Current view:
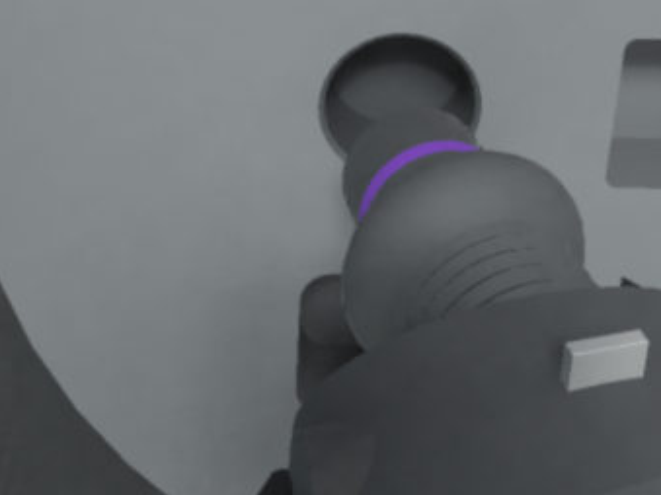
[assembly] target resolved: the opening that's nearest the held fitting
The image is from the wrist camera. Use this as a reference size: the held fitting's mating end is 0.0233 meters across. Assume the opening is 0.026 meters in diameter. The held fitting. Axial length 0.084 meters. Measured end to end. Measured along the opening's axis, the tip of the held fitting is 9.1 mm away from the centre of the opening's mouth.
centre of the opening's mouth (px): (401, 108)
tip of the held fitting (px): (409, 168)
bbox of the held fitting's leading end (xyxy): [344, 107, 472, 226]
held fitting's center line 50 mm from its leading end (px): (519, 357)
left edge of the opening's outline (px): (324, 115)
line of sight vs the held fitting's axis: 33°
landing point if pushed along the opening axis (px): (407, 142)
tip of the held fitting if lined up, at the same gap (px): (402, 132)
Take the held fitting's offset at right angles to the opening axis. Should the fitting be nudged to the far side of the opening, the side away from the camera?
No
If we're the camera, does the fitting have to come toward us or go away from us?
toward us
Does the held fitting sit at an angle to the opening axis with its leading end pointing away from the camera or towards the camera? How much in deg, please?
towards, 1°
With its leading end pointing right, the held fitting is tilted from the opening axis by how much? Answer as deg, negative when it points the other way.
-13
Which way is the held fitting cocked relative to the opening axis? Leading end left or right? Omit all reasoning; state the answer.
left
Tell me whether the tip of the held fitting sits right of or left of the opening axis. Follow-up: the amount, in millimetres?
right, 0.7 mm
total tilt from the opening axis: 13°
